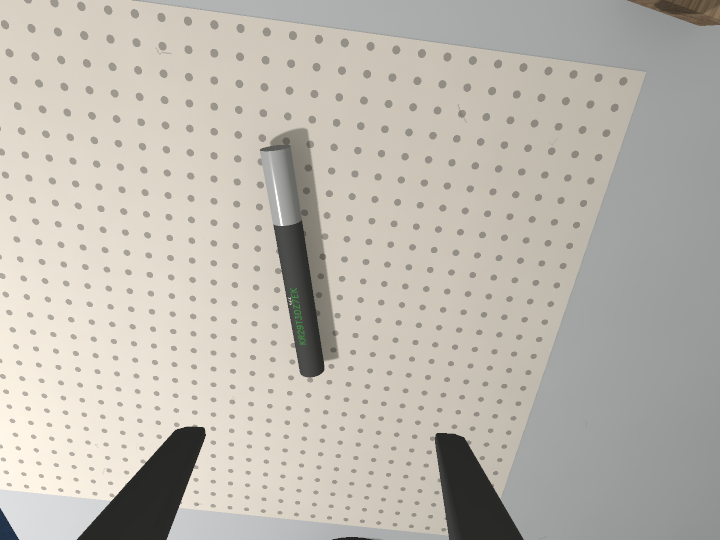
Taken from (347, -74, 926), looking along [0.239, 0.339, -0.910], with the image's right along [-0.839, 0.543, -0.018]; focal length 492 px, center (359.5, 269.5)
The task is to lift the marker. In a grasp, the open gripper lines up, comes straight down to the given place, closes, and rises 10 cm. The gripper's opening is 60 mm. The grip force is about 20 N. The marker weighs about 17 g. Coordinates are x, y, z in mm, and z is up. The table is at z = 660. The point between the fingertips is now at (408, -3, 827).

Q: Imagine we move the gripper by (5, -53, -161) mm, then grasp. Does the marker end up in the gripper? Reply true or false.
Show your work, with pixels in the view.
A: Open fingertips: (226, 150) and (340, 153)
Their height above the table: 6 mm
Way in: clear.
The fingers overlap it by 10 mm from their tips.
Width at the pads: 15 mm
Once gripped, the pads press on it about 5° from head-on.
Weight: about 17 g
Center of mass: (295, 269), 68 mm horizontally from the middle of where it's gripped
The pads can hold that.
Answer: true

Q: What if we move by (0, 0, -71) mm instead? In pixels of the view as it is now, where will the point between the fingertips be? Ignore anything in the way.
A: (336, 305)

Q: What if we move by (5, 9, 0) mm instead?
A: (322, 464)

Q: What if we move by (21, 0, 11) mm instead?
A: (248, 499)

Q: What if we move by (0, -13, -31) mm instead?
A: (304, 335)

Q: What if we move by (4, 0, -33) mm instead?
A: (318, 366)

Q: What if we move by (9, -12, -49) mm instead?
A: (290, 320)

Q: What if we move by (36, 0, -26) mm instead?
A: (236, 422)

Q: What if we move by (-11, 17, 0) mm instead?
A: (390, 459)
